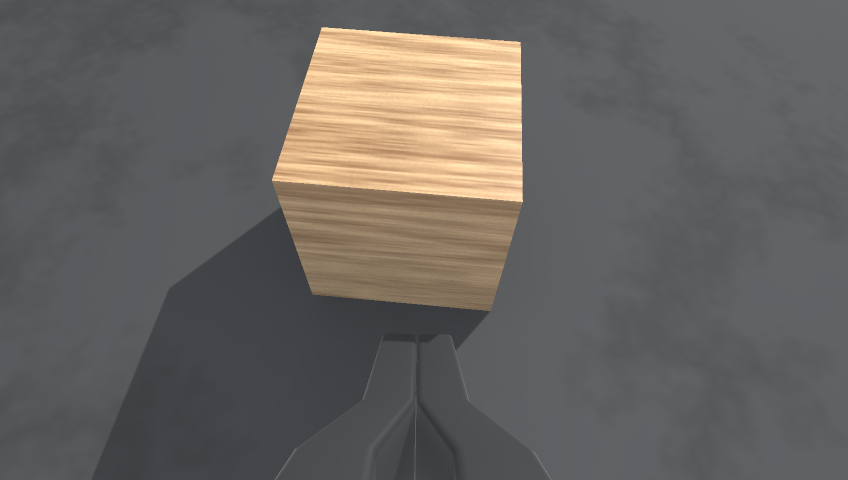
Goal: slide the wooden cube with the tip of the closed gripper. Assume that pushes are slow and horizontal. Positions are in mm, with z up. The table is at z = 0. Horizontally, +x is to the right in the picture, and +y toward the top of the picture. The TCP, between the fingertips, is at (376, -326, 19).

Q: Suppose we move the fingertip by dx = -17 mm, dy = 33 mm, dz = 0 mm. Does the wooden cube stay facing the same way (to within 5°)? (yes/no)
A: no
